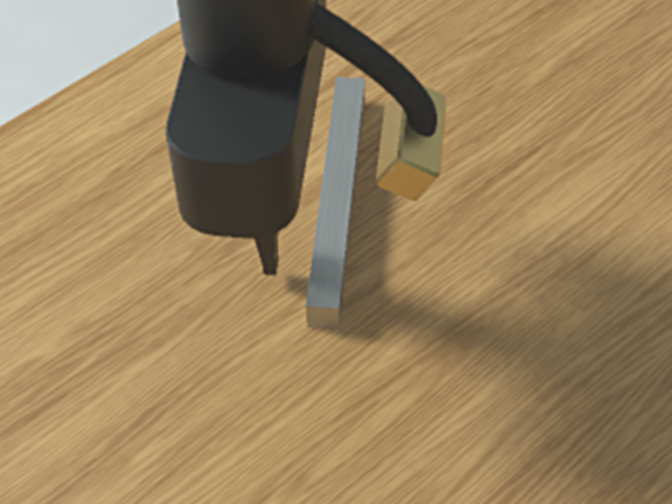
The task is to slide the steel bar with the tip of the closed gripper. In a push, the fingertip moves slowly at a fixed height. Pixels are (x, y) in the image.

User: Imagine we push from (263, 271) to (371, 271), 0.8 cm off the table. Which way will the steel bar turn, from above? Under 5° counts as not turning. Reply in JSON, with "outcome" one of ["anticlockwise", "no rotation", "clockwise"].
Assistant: {"outcome": "anticlockwise"}
